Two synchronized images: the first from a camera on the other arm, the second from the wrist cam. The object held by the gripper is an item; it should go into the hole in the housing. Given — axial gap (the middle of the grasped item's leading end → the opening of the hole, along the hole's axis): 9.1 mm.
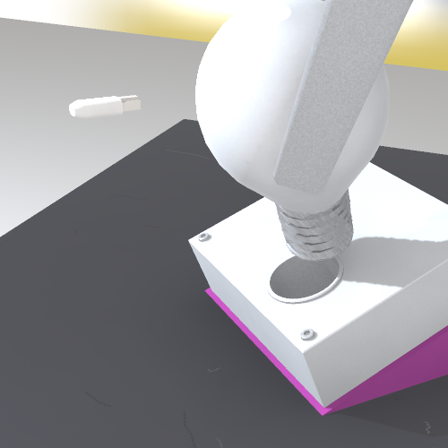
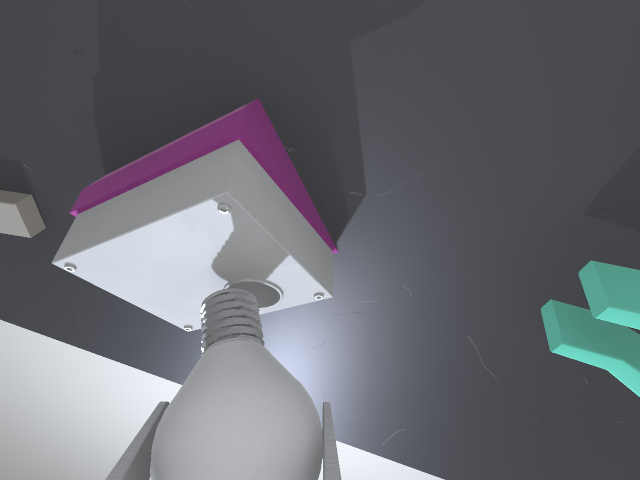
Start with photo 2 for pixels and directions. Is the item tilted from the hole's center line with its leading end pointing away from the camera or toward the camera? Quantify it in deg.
away, 8.8°
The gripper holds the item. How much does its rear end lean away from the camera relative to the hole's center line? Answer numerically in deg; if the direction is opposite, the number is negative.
-8.8
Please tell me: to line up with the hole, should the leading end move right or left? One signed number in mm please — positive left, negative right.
-10.1
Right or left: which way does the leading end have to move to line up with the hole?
right
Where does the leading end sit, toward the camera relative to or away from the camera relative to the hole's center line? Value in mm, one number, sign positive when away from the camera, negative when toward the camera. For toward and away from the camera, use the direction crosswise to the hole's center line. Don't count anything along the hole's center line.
-6.7
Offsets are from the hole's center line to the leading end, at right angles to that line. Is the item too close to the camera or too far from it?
Too close
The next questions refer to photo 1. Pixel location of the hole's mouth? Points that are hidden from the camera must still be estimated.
(304, 274)
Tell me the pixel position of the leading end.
(319, 235)
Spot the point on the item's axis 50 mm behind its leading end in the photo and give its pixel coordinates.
(298, 127)
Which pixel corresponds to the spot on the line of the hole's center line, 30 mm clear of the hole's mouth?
(280, 206)
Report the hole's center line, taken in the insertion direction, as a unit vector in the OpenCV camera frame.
[0.24, 0.70, 0.67]
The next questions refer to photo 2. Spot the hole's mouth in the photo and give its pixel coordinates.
(253, 295)
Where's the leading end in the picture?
(230, 303)
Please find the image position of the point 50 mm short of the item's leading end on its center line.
(238, 417)
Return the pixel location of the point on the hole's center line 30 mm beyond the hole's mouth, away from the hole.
(245, 356)
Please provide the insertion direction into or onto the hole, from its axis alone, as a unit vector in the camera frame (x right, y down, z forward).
[0.00, -0.80, 0.60]
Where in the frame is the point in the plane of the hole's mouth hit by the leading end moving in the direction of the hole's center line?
(232, 286)
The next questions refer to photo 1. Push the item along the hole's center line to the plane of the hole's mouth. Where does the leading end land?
(325, 255)
